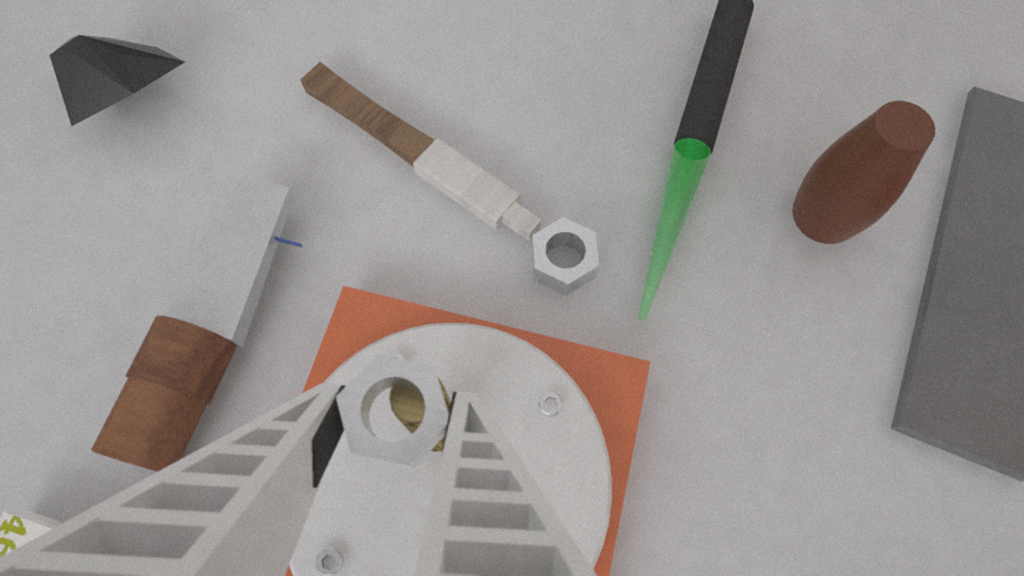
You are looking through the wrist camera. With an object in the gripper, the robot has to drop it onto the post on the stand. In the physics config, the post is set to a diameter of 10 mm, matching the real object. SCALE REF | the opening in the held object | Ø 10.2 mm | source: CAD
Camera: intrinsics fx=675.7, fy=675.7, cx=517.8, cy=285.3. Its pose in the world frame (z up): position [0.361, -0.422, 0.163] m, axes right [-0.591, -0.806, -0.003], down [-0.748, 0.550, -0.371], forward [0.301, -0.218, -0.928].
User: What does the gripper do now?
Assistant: Tilt the object's back end 3 degrees left and 4 degrees up in the image, pivoting on its lower end. Shift the object 2.6 mm right and 3.6 mm up in the image. Then guide it straight on.
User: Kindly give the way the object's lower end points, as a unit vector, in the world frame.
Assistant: [0.08, 0.00, -1.00]
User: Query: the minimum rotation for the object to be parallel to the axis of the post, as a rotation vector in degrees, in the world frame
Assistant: [0, 5, 0]
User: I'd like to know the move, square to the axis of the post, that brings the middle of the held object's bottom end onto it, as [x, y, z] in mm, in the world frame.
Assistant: [1.4, -4.2, 0.0]
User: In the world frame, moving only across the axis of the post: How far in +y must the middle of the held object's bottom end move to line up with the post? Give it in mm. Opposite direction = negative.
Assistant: -4.2
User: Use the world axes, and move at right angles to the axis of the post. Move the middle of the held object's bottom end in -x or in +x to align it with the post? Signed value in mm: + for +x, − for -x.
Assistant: +1.4
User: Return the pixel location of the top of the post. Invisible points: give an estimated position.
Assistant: (416, 395)
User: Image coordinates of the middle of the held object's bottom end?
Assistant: (399, 415)
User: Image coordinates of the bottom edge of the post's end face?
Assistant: (414, 423)
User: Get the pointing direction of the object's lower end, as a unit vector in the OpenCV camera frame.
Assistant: [-0.04, 0.31, 0.95]
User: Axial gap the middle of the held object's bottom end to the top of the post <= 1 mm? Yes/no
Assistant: Yes
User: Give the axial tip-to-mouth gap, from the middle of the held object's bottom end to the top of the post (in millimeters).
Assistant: 0.8 mm
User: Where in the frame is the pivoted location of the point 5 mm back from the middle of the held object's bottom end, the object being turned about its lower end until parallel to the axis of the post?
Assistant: (394, 409)
